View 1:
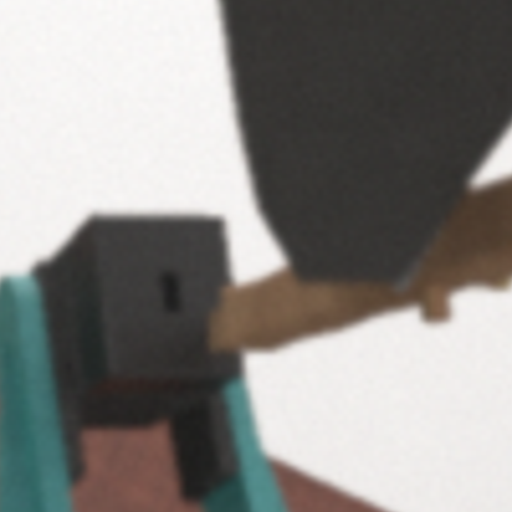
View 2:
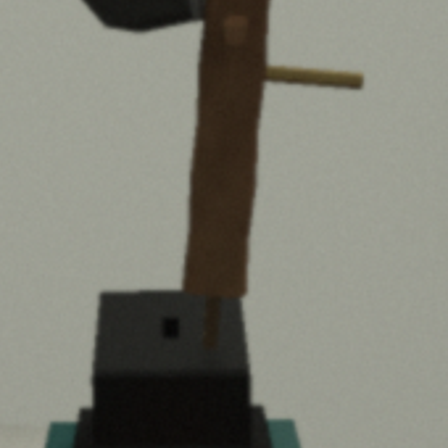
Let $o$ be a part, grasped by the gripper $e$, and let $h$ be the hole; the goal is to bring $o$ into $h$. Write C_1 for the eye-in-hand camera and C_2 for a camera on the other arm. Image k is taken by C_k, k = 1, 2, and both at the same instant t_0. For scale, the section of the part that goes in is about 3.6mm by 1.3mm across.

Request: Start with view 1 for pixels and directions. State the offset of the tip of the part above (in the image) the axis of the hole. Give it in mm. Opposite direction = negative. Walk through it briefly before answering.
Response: Tip at [216, 332], hole at [171, 291]
Gap along the axis ≈ 1.2 mm
Pushed straight in, it lands at [211, 336]
Its miss has a component of 42.2 px toward the bottom of the picture
Scale that way ≈ 10.19 px/mm
Offset = 42.2 / 10.19 = 4.1 mm
Answer: -4.1
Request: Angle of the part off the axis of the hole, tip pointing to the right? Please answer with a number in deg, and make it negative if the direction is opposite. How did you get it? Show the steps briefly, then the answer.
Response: Tip at [216, 332]
30 mm back along its center line: [429, 255]
If it were straight, that would be at [396, 214]
The difference has a component of 30.8 px to the right
At about 12.53 px/mm, that's 30.8 / 12.53 = 2.5 mm
Its back end leans asin(2.5 / 30) = 5° that way, so its tip points to the left
Answer: -5
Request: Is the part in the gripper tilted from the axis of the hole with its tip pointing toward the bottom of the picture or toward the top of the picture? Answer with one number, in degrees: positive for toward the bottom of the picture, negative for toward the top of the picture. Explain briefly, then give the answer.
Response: Tip at [216, 332]
30 mm back along its center line: [429, 255]
If it were straight, that would be at [396, 214]
The difference has a component of 37.1 px toward the bottom of the picture
At about 13.1 px/mm, that's 37.1 / 13.1 = 2.8 mm
Its back end leans asin(2.8 / 30) = 5° that way, so its tip points toward the top of the picture
Answer: -5
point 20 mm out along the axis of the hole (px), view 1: [270, 213]
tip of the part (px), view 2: [210, 338]
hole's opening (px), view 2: [170, 327]
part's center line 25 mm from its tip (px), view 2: [231, 75]
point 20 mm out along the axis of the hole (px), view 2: [167, 117]
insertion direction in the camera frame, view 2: [0.01, 0.99, 0.17]
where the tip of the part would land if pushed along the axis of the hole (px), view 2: [210, 350]
